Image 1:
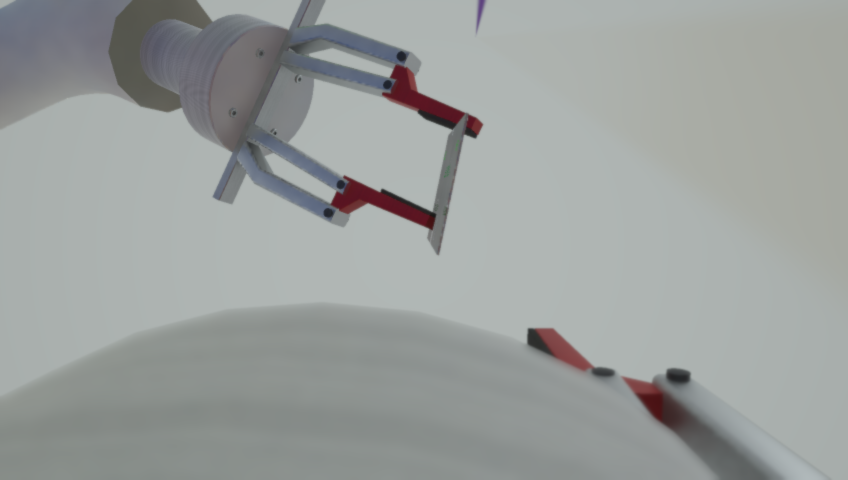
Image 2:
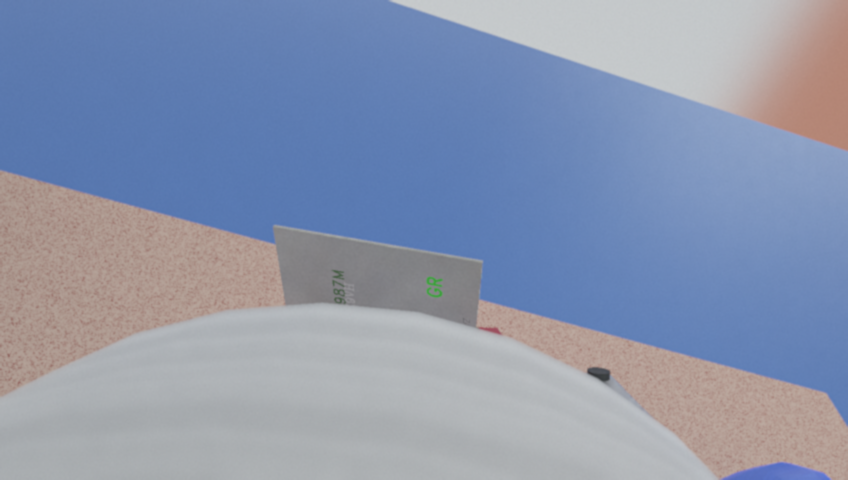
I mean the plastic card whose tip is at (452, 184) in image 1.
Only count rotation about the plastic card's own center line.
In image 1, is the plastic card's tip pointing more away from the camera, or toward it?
Toward
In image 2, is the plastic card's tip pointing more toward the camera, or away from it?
Away
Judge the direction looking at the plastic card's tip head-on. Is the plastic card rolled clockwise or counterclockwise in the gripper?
Counterclockwise
